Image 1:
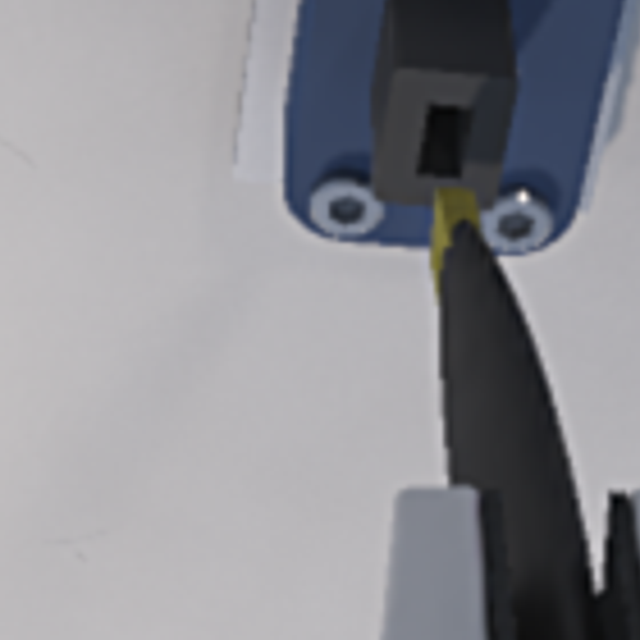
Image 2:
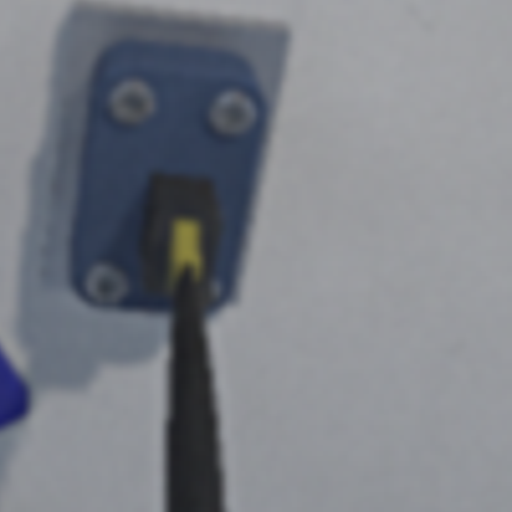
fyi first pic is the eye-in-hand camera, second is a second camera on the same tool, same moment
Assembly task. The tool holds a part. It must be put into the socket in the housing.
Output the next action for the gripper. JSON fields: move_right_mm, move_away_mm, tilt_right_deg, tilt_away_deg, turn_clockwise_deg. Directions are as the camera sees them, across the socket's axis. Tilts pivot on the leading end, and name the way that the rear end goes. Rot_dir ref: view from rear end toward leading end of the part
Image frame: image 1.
{"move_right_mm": 0.0, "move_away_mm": -4.8, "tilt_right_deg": -3, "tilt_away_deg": 17, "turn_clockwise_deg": 2}
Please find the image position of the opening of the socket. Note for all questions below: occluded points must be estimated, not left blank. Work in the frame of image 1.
[445, 141]
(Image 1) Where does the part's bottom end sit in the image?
[450, 224]
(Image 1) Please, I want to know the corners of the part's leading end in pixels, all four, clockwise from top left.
[436, 185], [472, 187], [464, 262], [429, 260]
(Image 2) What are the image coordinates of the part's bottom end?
[183, 237]
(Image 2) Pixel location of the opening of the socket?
[182, 256]
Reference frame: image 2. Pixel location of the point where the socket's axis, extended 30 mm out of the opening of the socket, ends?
[202, 374]
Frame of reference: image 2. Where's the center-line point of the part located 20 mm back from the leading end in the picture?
[188, 351]
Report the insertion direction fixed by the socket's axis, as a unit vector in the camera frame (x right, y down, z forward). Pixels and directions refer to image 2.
[-0.02, -0.42, 0.91]
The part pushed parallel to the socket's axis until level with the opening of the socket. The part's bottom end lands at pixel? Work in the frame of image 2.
[181, 224]
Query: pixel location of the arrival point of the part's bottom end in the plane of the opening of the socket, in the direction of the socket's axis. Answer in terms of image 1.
[448, 191]
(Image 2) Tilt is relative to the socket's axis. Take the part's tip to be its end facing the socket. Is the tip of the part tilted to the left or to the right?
The tip is tilted to the right.
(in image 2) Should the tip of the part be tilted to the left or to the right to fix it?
The tip should be tilted to the left.
